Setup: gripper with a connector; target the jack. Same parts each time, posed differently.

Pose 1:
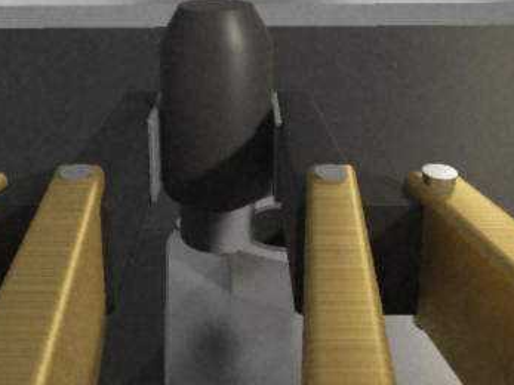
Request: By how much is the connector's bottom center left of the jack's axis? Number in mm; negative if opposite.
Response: +14.3
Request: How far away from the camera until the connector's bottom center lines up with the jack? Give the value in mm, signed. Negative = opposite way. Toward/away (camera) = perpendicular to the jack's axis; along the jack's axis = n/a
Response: +8.2
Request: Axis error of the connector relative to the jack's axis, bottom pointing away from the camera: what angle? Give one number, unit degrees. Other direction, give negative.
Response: 0
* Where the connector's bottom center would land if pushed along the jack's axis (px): [218, 247]
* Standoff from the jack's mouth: 1.3 mm

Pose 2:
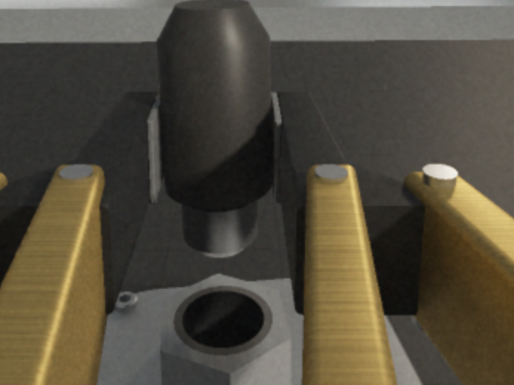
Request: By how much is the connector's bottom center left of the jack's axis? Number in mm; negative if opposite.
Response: +0.3
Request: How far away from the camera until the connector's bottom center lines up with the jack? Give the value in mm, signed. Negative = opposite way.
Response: -10.7
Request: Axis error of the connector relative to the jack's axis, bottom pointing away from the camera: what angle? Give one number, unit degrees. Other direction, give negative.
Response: -1
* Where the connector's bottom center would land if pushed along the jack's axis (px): [221, 284]
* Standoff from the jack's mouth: 10.2 mm

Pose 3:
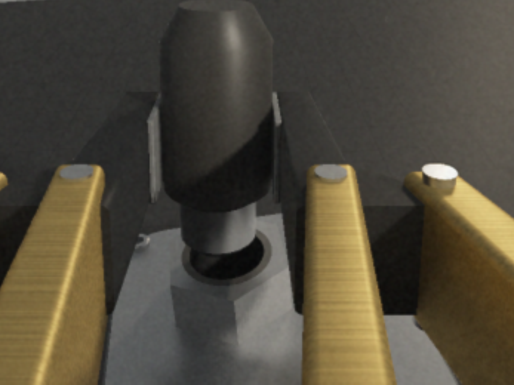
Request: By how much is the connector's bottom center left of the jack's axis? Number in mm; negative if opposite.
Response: +1.6
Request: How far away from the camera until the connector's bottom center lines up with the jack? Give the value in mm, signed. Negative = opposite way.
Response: +0.6
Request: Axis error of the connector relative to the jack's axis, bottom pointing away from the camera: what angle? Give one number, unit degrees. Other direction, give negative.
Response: -5
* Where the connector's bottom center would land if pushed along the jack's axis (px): [219, 255]
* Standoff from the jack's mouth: 3.6 mm

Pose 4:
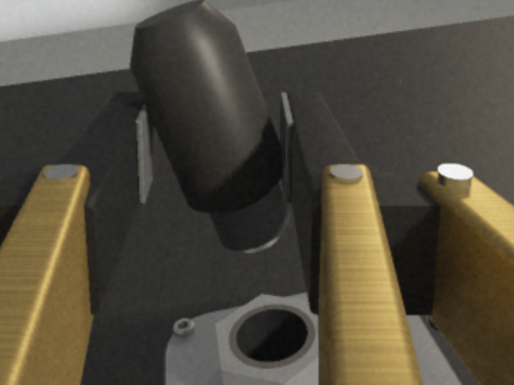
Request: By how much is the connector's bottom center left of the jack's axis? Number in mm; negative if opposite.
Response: -0.4
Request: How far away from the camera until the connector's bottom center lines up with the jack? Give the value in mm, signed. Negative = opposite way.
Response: +2.1
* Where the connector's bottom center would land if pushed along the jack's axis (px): [274, 340]
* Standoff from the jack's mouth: 26.7 mm
